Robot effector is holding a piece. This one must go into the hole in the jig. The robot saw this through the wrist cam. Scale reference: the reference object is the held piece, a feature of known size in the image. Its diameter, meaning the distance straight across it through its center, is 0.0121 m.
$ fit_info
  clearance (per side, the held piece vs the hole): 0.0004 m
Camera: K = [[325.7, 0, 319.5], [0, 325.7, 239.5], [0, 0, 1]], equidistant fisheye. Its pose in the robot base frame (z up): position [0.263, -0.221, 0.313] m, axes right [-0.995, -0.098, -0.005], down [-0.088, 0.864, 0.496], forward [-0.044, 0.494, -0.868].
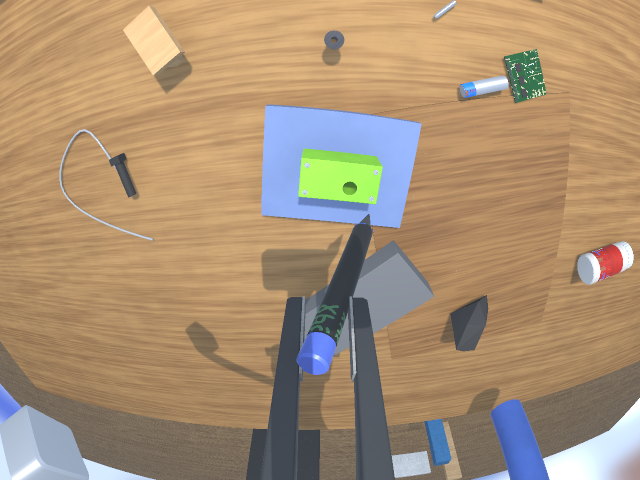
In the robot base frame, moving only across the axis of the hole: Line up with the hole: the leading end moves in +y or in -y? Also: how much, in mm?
+y, 10.3 mm
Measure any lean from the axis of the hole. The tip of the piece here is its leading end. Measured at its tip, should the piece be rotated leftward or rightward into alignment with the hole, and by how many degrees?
Leftward, 16°
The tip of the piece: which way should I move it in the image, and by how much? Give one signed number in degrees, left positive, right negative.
16°
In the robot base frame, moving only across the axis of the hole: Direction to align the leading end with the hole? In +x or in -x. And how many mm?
+x, 5.4 mm
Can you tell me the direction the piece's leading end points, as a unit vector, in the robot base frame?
[-0.27, -0.05, -0.96]
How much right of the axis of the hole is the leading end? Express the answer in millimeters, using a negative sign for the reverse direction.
8.9
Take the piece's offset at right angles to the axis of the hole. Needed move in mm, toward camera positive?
-7.6 mm
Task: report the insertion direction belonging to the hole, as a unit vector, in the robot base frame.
[0.00, 0.00, -1.00]
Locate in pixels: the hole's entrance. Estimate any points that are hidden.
(349, 188)
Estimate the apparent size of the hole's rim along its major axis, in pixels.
15 px
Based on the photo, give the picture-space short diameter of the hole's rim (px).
13 px
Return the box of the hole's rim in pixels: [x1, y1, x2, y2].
[342, 181, 357, 195]
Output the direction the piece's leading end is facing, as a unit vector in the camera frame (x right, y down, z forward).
[0.28, -0.49, 0.82]
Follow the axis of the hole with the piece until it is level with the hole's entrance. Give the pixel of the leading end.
(357, 178)
